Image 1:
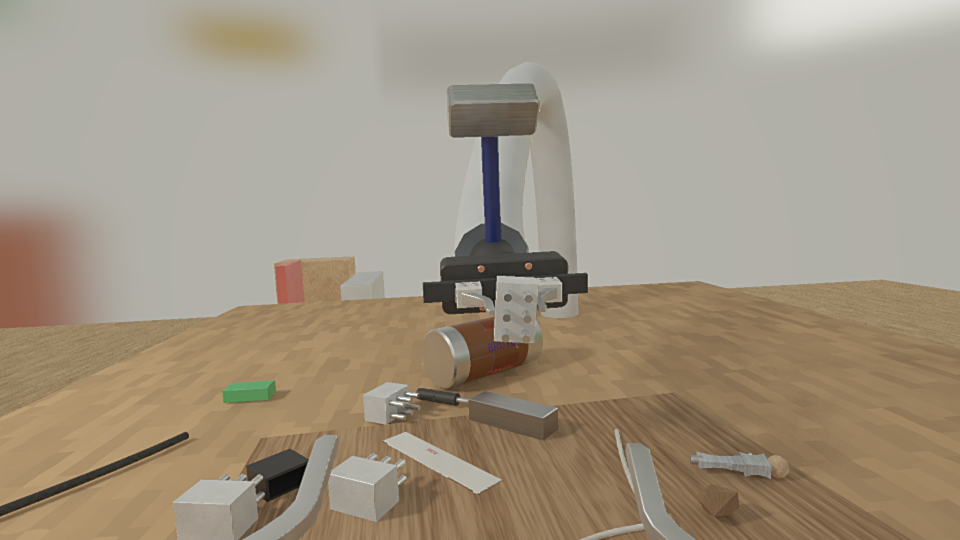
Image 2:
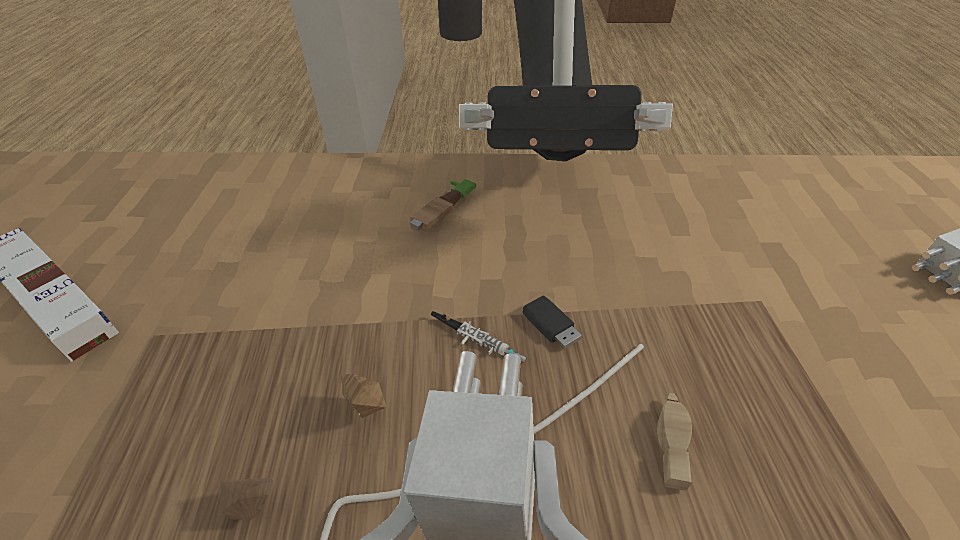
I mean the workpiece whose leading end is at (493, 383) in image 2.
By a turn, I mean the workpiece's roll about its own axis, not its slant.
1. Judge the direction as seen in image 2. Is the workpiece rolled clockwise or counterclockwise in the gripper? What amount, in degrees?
counterclockwise, 6°

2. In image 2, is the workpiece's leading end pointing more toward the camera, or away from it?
away
